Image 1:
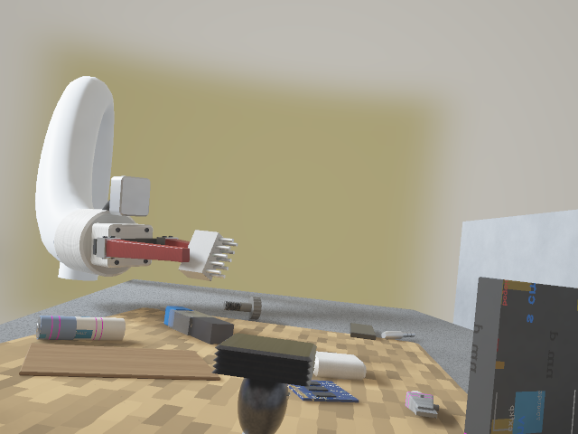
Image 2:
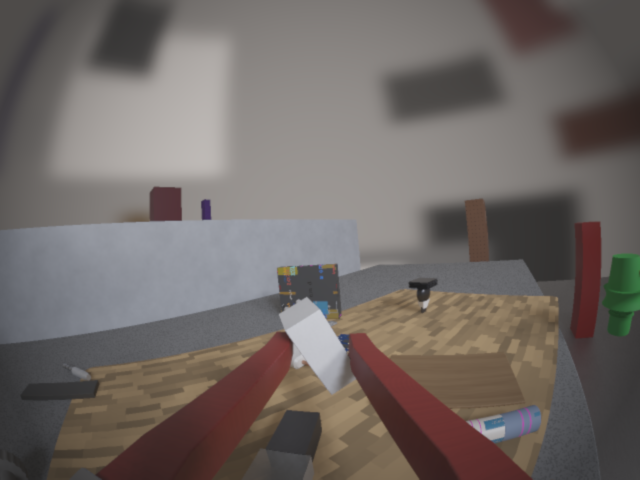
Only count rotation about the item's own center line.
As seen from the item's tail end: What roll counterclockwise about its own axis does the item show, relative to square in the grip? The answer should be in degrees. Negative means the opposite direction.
+31
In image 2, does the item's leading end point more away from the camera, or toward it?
Away
